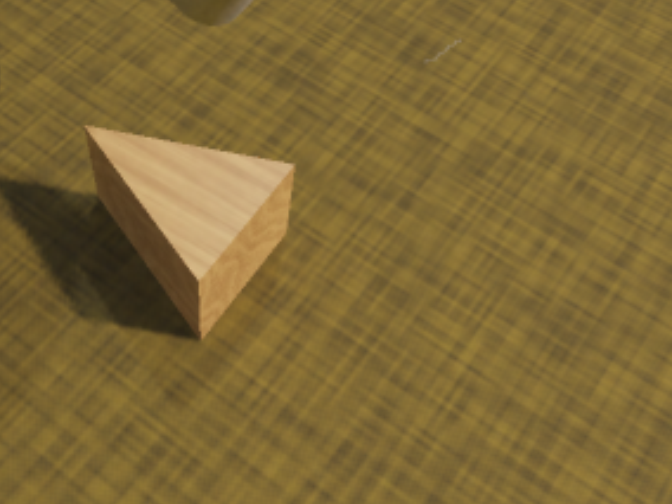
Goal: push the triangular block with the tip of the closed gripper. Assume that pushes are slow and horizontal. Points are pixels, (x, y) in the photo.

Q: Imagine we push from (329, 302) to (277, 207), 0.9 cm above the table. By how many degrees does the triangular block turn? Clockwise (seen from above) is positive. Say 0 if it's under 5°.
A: -19
